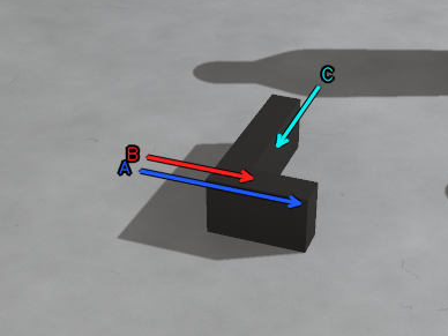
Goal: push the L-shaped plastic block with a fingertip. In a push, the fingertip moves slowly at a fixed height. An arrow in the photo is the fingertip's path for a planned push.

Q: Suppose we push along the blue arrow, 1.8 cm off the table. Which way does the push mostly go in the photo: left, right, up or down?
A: right

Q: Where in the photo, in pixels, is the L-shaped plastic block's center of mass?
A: (261, 173)

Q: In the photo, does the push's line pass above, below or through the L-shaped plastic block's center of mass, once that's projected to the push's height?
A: Below it

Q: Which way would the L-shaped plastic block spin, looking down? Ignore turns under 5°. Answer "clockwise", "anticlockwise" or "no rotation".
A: anticlockwise
